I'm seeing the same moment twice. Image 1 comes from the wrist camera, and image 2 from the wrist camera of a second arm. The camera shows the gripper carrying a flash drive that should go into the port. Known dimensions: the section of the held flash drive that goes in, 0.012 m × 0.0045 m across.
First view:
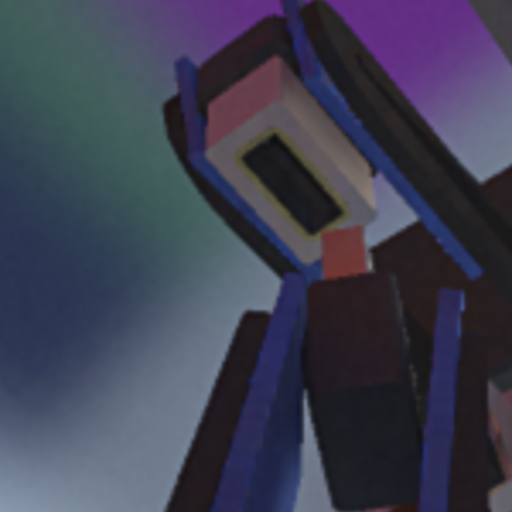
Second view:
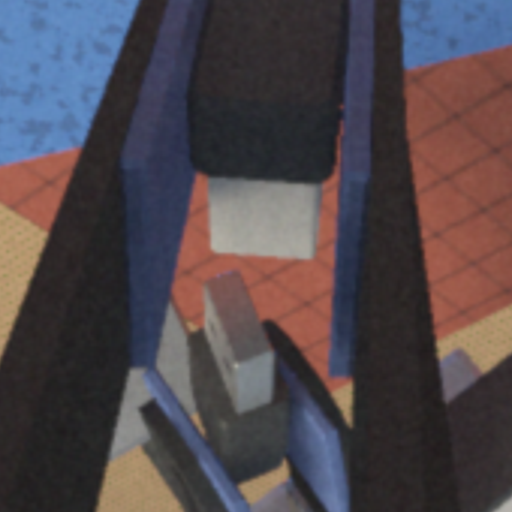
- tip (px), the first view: (352, 278)
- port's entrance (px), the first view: (293, 185)
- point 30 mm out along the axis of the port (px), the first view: (301, 325)
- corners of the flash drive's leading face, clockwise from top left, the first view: (319, 230), (363, 223), (383, 324), (341, 331)
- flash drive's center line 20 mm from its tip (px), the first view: (362, 381)
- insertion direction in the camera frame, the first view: [-0.18, -0.58, 0.80]
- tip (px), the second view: (237, 315)
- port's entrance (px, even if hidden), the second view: (273, 185)
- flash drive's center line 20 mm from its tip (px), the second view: (238, 396)
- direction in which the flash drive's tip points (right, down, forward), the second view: [0.11, -0.69, -0.71]
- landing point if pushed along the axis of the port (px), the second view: (234, 217)
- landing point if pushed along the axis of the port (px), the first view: (342, 198)

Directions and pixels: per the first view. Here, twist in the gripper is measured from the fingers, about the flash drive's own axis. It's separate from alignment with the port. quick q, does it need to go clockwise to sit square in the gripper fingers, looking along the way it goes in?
yes

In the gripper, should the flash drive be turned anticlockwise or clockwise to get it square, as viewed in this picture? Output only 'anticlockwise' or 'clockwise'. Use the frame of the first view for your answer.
clockwise

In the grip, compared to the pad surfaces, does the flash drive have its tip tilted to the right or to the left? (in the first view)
left

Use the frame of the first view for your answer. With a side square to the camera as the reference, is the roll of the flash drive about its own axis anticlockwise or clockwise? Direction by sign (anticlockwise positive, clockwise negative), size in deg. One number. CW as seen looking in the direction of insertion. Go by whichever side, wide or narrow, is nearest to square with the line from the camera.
5.3

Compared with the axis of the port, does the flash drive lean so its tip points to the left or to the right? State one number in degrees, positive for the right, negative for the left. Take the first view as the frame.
0.6

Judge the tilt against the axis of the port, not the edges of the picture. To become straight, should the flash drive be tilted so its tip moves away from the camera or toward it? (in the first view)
It should be tilted so its tip moves toward the camera.

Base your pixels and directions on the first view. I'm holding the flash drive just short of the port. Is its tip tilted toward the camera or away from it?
Away from the camera.

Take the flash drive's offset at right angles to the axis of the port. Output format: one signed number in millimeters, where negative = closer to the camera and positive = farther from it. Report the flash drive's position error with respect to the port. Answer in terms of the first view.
1.9

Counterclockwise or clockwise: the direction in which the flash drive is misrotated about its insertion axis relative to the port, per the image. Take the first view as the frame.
clockwise

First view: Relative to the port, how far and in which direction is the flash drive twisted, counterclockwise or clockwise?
It's twisted 27.3° clockwise.
